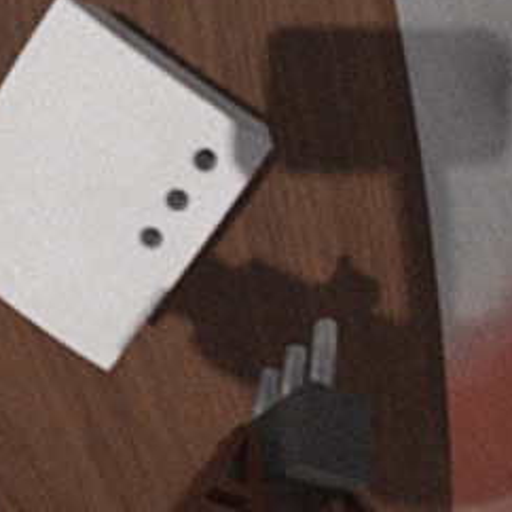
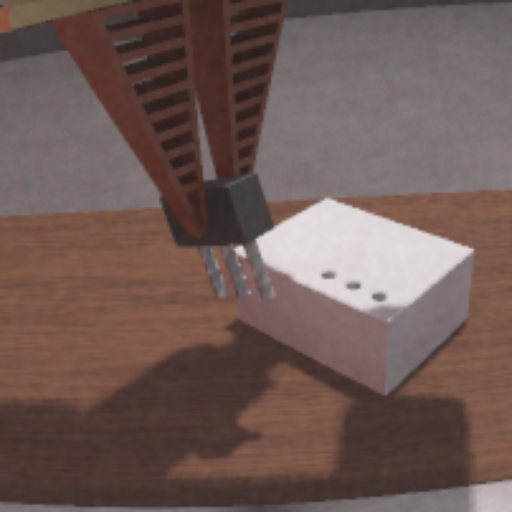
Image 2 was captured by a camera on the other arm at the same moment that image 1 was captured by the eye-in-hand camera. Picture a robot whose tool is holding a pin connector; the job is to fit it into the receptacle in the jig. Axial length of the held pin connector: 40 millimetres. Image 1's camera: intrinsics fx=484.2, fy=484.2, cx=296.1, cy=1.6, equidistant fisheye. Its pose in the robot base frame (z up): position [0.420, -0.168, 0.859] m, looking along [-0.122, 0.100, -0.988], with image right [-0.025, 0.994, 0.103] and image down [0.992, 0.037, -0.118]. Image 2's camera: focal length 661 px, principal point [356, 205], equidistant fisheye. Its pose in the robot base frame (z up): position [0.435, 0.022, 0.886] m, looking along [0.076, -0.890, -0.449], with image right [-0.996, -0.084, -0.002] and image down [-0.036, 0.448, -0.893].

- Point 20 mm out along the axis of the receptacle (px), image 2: [353, 238]
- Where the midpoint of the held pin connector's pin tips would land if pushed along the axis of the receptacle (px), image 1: [291, 328]
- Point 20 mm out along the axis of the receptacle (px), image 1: [163, 229]
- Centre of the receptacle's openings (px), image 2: [353, 284]
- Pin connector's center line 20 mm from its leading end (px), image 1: [286, 420]
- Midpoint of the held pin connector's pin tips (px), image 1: [296, 351]
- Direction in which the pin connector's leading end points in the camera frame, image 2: [0.28, 0.93, 0.23]
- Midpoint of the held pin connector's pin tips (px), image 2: [244, 296]
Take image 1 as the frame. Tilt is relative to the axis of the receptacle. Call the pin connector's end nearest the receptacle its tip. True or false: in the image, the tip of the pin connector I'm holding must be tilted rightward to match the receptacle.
False
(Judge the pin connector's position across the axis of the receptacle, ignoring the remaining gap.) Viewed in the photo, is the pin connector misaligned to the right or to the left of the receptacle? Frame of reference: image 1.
Right
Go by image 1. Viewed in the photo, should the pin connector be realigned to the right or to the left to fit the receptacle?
Left
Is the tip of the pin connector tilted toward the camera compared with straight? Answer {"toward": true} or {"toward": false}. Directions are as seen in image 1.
{"toward": true}
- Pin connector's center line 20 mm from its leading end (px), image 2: [224, 241]
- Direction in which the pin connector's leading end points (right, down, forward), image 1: [0.10, -0.17, 0.98]
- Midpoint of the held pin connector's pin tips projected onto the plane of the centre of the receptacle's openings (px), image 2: [247, 323]
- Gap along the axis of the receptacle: 11.2 mm
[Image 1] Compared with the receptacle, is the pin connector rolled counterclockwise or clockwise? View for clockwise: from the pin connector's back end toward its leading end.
Counterclockwise
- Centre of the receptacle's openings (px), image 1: [177, 201]
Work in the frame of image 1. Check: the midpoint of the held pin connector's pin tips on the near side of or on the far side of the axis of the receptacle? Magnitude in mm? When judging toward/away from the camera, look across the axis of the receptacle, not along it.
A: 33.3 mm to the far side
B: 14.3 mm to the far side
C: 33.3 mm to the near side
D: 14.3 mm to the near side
A
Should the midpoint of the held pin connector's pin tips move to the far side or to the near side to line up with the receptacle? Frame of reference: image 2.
Far side
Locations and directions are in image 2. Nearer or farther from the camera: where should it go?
farther
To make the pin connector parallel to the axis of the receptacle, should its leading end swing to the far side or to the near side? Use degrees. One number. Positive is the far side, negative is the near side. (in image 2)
14
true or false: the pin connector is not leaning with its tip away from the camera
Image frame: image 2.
true
